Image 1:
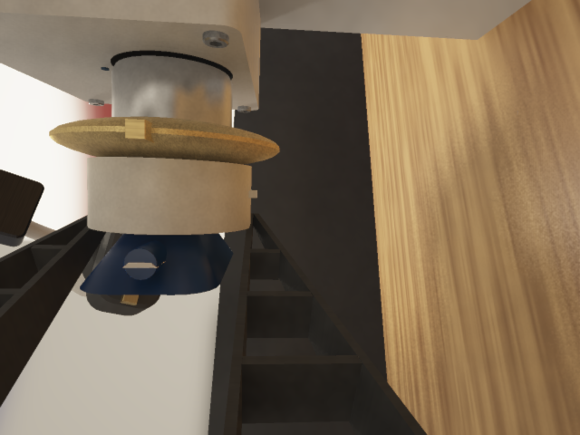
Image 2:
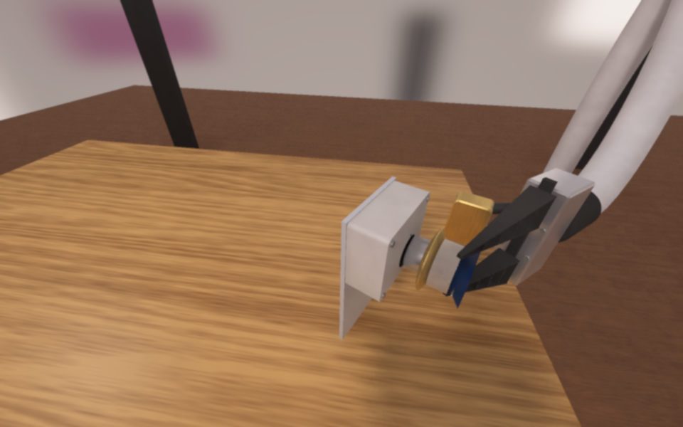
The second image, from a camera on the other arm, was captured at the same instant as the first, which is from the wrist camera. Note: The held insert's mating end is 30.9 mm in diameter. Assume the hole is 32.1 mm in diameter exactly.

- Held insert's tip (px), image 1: [175, 74]
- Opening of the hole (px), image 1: [174, 71]
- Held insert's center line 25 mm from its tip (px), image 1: [174, 168]
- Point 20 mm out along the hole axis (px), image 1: [174, 144]
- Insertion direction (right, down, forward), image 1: [0.03, -1.00, -0.08]
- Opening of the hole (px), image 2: [407, 250]
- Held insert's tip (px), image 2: [410, 250]
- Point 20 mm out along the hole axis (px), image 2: [428, 260]
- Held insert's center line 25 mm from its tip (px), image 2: [437, 262]
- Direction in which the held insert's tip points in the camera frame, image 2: [-0.83, -0.35, 0.44]
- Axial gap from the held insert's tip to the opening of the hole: 1.8 mm
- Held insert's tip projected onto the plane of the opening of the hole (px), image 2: [408, 249]
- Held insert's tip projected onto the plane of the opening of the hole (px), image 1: [175, 68]
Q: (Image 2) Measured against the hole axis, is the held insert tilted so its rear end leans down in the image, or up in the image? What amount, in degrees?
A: 0°
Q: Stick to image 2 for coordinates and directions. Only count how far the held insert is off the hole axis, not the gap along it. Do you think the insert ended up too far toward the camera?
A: No
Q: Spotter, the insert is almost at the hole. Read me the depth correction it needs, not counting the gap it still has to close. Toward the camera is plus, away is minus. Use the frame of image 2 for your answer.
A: +2.9 mm
